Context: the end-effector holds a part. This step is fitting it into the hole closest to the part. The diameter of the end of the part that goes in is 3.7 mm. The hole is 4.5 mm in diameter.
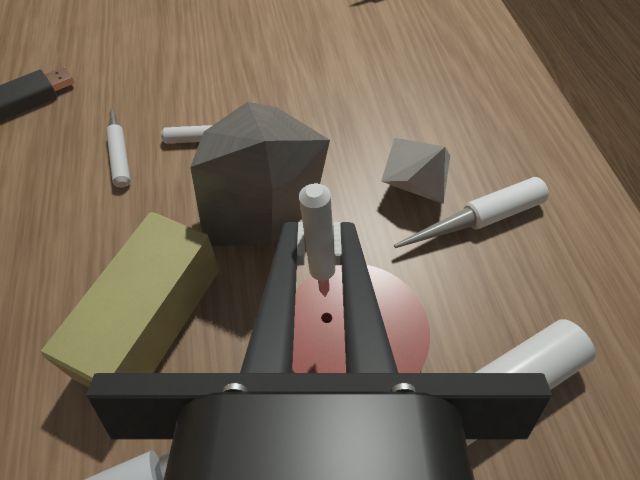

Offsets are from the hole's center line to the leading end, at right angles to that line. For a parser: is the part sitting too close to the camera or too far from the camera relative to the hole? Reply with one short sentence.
It is too close to the camera.
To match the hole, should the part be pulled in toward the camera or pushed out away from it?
Pushed out
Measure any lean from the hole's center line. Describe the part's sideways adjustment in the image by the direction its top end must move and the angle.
Right, 3°
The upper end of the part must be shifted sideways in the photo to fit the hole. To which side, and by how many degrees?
Right, 3°
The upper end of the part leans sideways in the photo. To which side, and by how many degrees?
Left, 3°
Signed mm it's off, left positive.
0.8 mm
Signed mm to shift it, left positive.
-0.8 mm
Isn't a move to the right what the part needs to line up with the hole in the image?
Yes
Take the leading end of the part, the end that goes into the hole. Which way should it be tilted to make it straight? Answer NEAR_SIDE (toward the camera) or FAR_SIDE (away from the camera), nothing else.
FAR_SIDE
